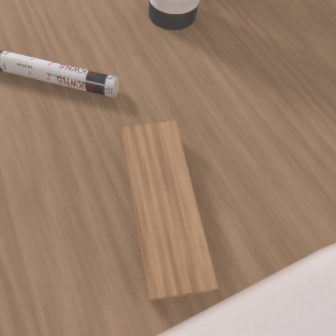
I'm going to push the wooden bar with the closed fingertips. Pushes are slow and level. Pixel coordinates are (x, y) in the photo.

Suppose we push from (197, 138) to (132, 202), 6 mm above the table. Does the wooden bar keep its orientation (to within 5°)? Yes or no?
No
